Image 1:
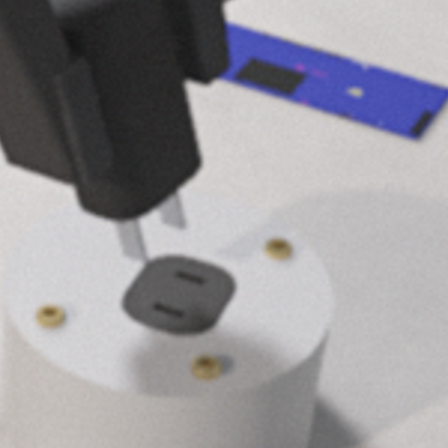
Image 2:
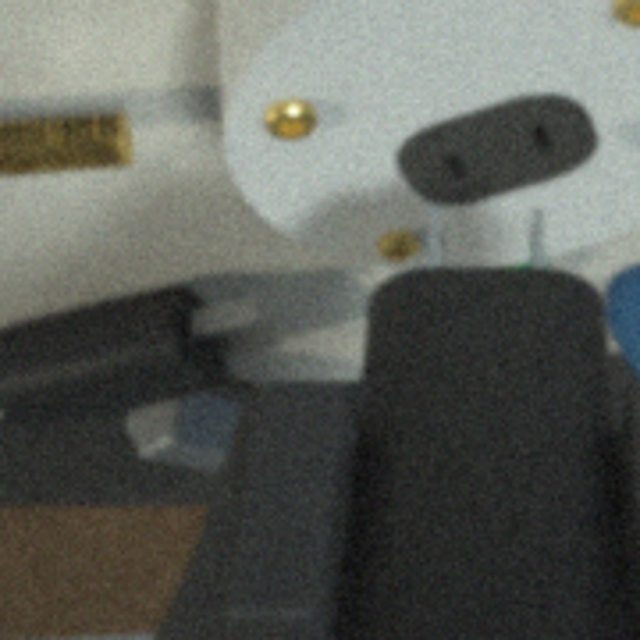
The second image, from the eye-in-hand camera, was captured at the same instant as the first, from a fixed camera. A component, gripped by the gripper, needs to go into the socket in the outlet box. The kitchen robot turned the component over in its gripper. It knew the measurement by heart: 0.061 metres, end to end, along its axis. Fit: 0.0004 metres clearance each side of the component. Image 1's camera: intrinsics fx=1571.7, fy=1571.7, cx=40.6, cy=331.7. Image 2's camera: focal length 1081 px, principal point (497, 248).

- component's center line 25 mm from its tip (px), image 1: (131, 146)
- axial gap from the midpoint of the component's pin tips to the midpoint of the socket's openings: 13.6 mm
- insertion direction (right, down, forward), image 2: [-0.16, -0.86, 0.49]
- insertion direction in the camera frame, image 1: [-0.02, 0.75, 0.66]
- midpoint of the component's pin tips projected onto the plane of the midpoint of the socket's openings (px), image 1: (151, 291)
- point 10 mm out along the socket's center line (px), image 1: (183, 258)
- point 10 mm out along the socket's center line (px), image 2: (510, 214)
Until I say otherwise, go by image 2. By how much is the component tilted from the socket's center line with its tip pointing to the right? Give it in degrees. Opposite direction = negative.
8
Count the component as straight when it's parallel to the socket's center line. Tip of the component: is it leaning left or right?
Right.
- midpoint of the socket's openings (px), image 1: (179, 293)
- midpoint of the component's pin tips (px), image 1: (156, 242)
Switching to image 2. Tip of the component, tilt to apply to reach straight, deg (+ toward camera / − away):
13°
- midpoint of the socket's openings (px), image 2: (498, 153)
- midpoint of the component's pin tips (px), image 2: (486, 222)
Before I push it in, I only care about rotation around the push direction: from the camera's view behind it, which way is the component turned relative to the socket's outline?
Clockwise
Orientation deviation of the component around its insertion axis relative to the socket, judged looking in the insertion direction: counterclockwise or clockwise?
clockwise
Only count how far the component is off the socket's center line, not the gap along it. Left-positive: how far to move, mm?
-3.2 mm
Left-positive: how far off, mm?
3.2 mm
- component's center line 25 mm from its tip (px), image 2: (486, 382)
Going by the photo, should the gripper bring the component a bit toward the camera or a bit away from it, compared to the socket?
A bit away from the camera, 5.2 mm.
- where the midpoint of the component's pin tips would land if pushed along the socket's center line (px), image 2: (471, 136)
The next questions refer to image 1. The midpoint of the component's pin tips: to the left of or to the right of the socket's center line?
left
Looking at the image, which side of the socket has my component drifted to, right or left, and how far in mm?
Left, 6.1 mm
